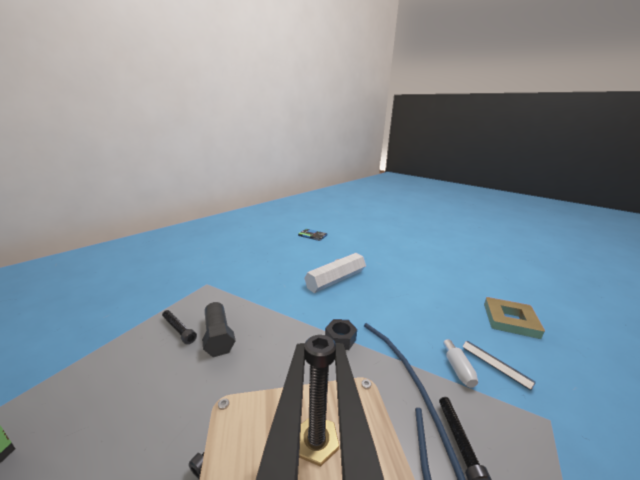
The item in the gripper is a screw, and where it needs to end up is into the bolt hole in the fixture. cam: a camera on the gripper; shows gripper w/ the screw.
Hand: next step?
Tilt the screw's tail end 5° to the near side, pivoting on its tip. Move the screw 0.8 mm to the far side. Then slide it straight in.
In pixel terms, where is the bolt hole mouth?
x=316, y=436
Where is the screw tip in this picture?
x=316, y=438
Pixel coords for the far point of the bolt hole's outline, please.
x=316, y=427
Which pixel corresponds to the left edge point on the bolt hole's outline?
x=306, y=436
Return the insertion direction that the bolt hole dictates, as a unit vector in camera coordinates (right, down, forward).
[-0.03, 0.91, 0.41]
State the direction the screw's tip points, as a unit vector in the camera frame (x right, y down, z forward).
[-0.03, 0.95, 0.32]
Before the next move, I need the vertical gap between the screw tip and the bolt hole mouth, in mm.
0.5
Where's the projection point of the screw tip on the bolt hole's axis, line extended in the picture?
x=316, y=436
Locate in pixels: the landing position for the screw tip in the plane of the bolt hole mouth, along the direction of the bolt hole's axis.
x=316, y=438
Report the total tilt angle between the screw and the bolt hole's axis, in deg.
5
